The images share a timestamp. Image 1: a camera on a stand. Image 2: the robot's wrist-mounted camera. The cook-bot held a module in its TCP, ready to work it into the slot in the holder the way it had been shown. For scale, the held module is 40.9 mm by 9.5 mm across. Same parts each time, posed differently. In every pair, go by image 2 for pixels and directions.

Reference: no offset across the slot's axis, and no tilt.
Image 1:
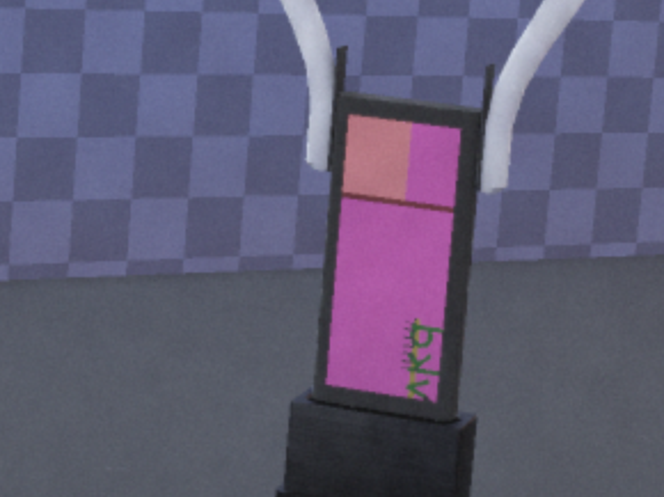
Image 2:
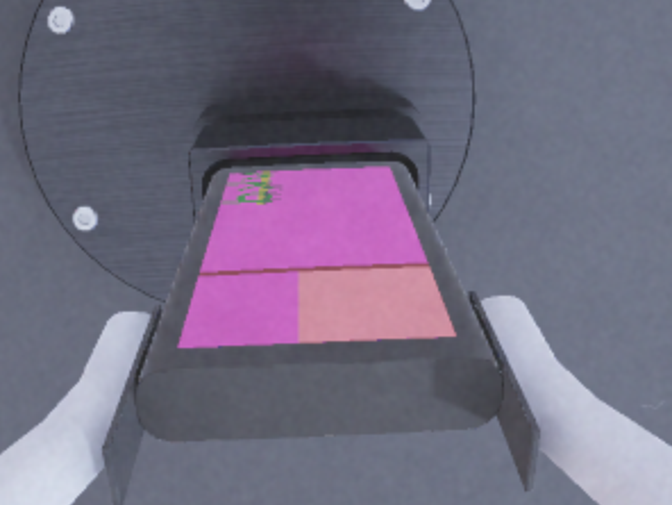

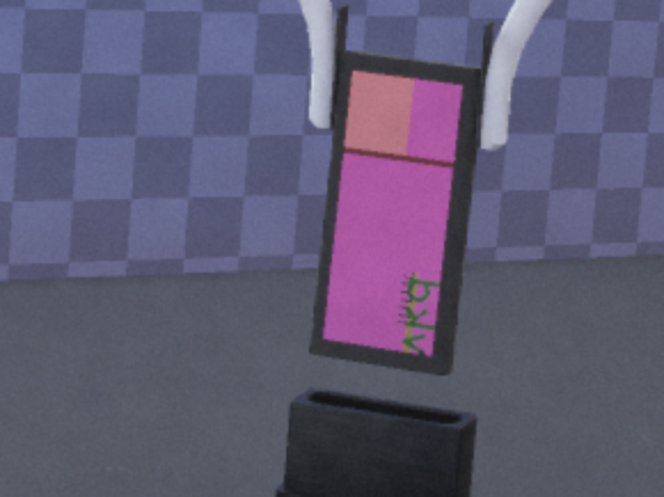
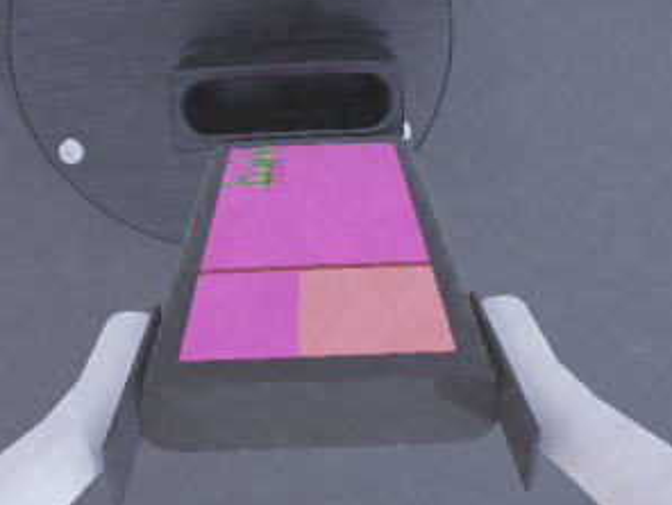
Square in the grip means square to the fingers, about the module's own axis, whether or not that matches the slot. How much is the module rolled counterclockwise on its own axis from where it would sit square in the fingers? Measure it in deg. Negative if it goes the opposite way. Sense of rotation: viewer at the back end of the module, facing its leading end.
0

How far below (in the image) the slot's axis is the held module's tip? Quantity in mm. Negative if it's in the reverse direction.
9.2

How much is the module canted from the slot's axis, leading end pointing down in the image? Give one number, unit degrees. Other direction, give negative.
-4

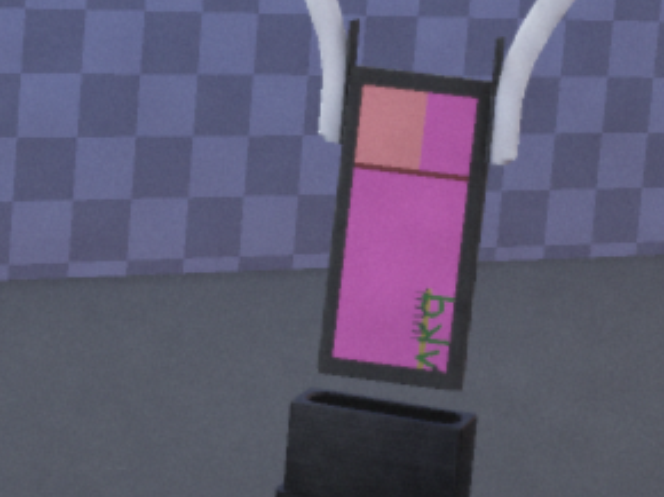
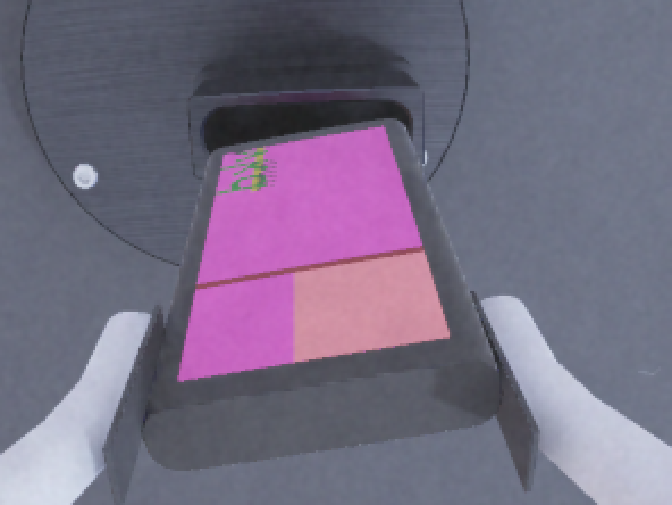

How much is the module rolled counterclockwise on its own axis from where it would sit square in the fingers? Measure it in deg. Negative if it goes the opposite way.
8

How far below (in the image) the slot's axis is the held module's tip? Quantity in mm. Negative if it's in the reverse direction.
2.9

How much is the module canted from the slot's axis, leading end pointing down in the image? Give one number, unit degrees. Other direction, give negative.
-6

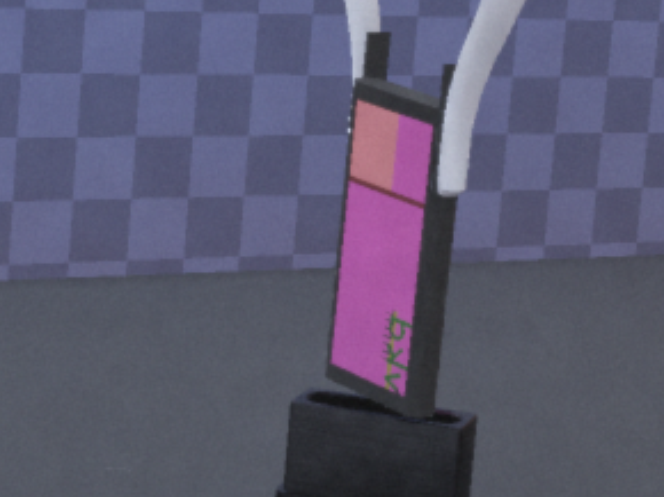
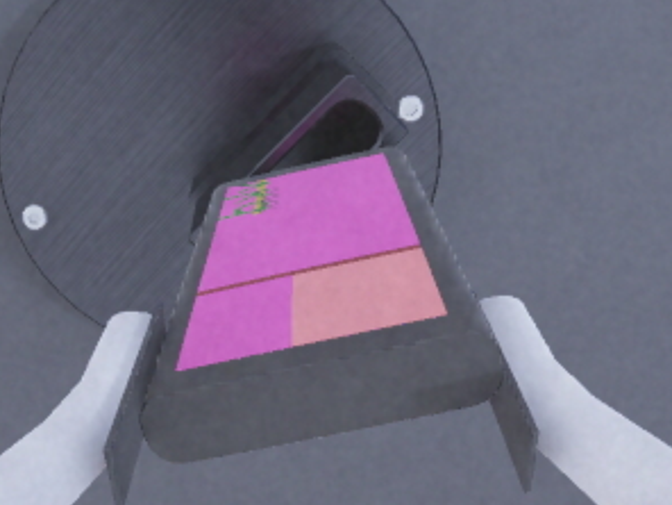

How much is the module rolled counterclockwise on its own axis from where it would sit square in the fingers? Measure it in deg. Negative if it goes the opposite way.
11

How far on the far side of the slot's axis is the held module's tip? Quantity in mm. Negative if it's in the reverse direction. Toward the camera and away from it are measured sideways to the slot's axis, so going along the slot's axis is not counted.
-0.2

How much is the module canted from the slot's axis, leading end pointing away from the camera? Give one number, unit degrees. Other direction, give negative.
2

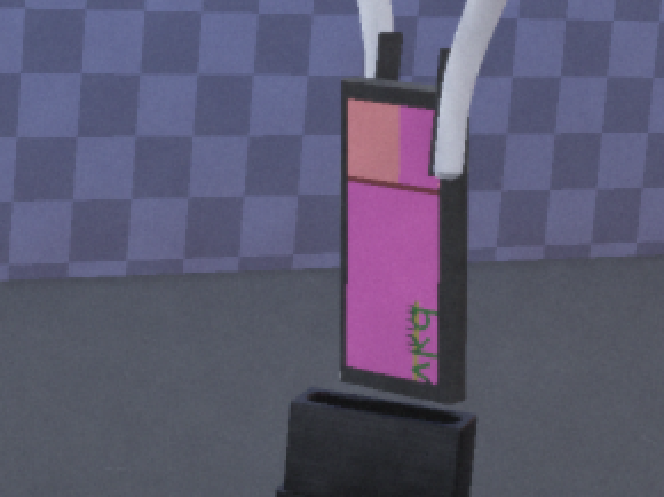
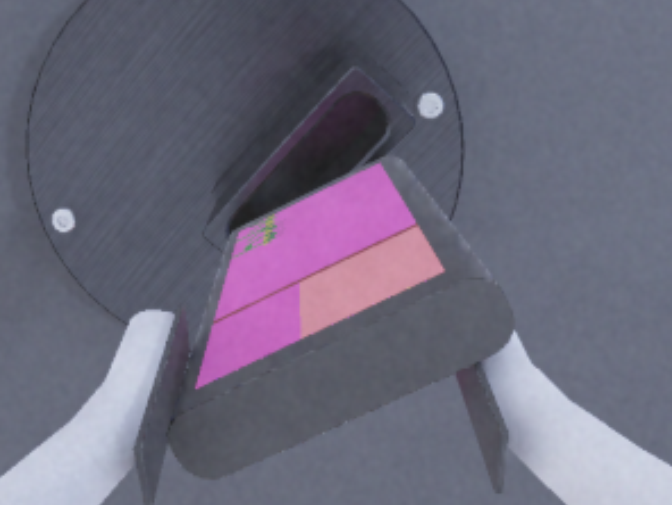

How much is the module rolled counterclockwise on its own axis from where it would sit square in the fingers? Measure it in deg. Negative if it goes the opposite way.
24

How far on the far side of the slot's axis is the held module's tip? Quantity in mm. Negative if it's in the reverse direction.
6.1

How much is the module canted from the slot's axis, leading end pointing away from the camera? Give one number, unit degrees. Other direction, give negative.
4
